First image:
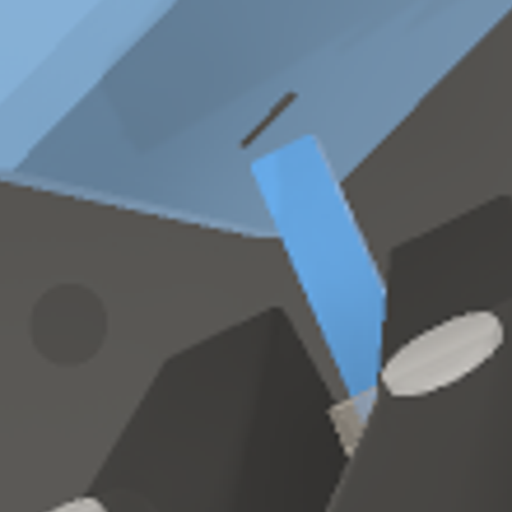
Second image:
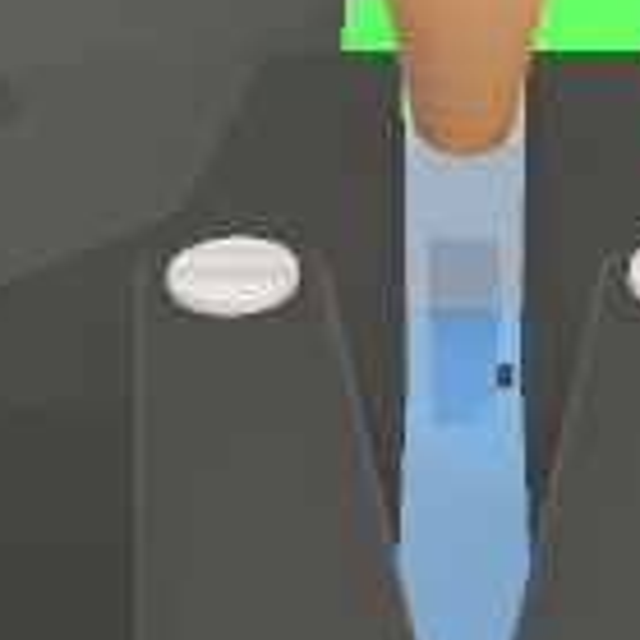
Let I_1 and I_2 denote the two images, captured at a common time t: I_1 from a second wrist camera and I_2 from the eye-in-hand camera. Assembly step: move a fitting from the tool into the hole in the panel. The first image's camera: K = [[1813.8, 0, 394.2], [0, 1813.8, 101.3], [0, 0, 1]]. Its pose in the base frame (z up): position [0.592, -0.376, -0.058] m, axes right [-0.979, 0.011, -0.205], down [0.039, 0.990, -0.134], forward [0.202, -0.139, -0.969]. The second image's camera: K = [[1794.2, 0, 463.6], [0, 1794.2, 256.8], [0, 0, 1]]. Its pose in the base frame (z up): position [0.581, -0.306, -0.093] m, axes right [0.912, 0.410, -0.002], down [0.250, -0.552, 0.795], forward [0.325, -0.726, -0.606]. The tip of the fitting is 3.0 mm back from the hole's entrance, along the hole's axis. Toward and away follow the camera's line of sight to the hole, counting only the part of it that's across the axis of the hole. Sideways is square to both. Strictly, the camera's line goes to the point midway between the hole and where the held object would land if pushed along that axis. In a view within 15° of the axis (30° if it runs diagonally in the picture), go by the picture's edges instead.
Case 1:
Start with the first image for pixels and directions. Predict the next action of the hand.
Tilt the fitting's back end 19 degrees right, pivoting on its tip. Shift the fitting 1 mm right and 4 mm away from the camera. Then push it straight in.
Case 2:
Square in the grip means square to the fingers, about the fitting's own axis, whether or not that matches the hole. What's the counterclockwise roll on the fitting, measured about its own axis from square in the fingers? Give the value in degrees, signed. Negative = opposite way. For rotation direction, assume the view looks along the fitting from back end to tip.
0
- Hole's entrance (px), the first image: [268, 120]
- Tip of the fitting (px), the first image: [283, 149]
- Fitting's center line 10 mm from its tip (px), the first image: [360, 323]
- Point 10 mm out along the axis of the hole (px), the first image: [392, 248]
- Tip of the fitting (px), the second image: [464, 417]
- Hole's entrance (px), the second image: [480, 380]
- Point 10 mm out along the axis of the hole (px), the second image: [422, 288]
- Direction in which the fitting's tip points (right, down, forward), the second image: [0.00, 0.60, 0.80]
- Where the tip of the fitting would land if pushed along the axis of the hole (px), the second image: [480, 443]
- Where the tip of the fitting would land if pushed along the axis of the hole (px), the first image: [245, 110]
